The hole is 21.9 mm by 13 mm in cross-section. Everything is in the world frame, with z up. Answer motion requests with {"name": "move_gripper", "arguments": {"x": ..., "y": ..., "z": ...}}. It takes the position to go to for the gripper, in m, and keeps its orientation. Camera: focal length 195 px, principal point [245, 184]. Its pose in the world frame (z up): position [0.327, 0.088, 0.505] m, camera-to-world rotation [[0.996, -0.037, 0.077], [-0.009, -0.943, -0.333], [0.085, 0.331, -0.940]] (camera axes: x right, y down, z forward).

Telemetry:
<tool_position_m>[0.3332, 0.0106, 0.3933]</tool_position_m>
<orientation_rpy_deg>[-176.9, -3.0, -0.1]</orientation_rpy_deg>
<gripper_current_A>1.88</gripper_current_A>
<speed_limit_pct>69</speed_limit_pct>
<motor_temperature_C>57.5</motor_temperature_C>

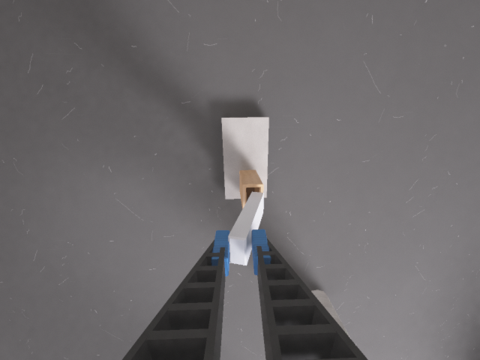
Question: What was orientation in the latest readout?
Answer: [-176.9, -3.0, -0.1]
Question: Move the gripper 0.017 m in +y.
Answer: {"name": "move_gripper", "arguments": {"x": 0.3332, "y": 0.0276, "z": 0.3933}}
